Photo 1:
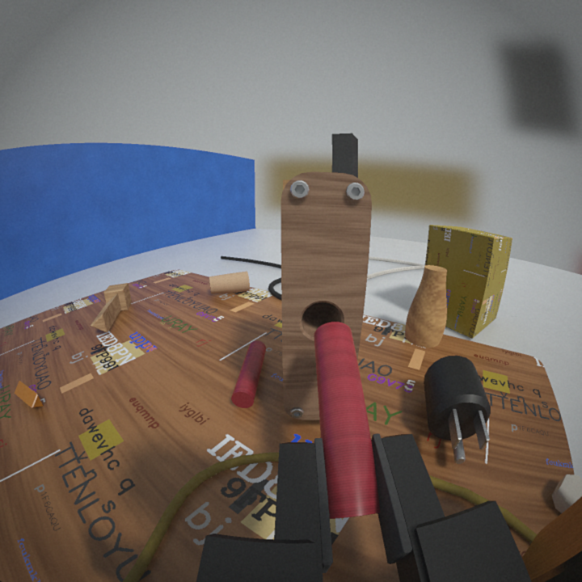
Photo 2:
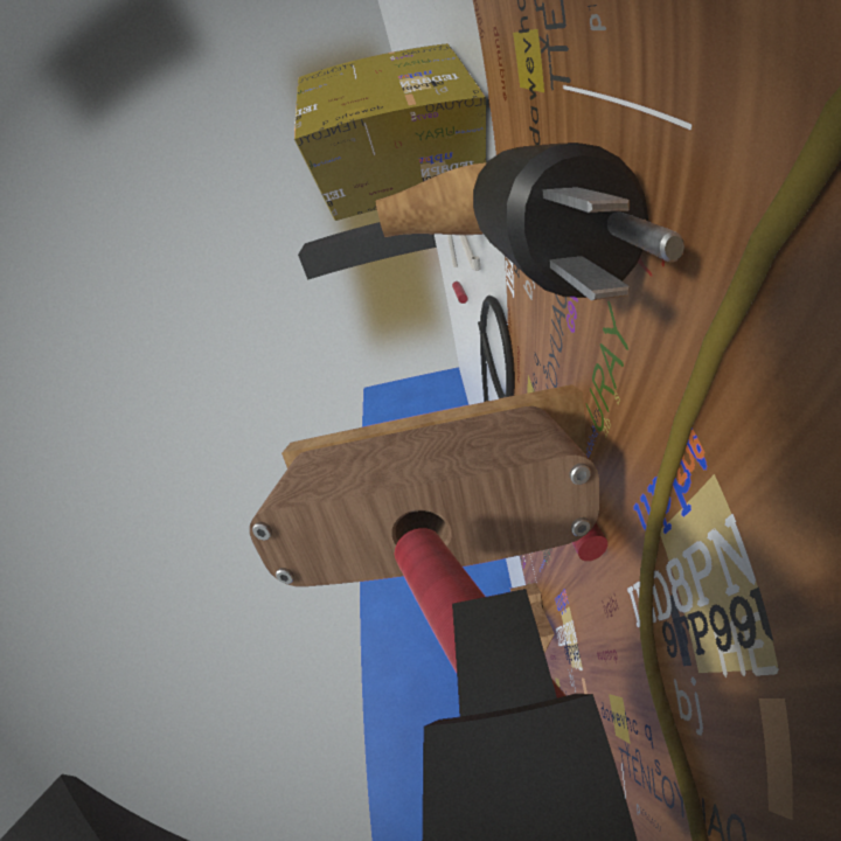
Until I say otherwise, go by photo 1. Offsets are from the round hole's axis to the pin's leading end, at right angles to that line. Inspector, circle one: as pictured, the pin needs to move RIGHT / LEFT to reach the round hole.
Left

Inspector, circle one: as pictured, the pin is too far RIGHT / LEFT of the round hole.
Right

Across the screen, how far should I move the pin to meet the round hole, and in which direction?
2.4 mm to the left

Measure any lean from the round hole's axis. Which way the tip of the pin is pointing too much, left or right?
It points too much to the right.

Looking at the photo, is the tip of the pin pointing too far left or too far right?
It's pointing too far right.

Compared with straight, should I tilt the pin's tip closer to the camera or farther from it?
Farther from the camera.
